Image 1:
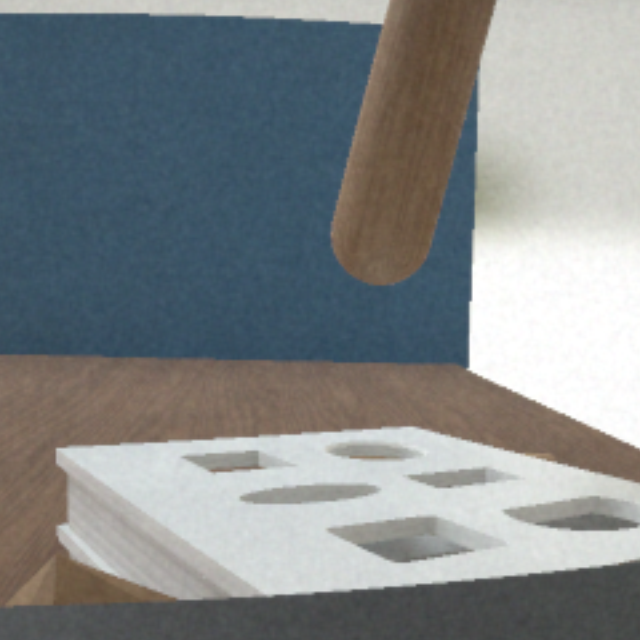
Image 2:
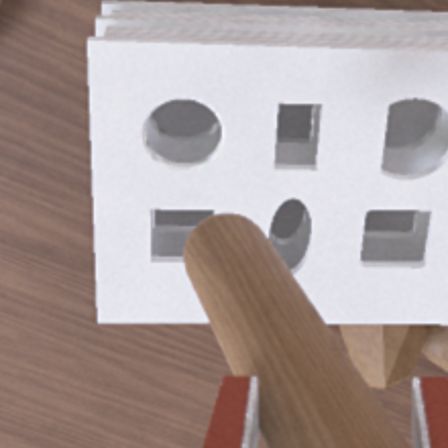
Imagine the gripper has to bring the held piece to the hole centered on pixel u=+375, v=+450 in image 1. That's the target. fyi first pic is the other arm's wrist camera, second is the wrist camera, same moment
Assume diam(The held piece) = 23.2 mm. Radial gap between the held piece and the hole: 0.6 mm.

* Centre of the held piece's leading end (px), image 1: [369, 281]
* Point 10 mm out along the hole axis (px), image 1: [376, 410]
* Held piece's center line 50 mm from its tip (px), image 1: [424, 71]
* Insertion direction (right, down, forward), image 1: [-0.04, 1.00, 0.07]
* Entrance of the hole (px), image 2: [183, 134]
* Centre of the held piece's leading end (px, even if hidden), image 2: [215, 236]
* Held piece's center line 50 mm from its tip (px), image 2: [275, 340]
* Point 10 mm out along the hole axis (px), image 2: [182, 149]
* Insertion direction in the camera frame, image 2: [-0.06, -0.43, 0.90]
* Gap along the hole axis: 42 mm
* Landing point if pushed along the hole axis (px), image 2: [215, 163]
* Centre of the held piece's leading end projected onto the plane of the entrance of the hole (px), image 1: [363, 460]
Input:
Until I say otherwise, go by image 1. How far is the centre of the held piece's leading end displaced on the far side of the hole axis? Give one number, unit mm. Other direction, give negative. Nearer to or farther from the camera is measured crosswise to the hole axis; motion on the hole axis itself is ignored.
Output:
-14
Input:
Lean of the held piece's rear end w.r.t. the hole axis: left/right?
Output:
Right
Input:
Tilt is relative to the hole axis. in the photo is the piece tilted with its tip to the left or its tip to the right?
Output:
left
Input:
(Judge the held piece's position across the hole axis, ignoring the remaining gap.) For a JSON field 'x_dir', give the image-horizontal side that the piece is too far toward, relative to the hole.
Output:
left
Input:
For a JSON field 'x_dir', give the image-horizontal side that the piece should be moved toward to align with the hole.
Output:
right
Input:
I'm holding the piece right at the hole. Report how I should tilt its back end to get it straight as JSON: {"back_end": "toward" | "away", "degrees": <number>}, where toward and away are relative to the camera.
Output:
{"back_end": "away", "degrees": 11}
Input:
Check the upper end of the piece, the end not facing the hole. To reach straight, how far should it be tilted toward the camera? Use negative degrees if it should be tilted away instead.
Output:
-11°
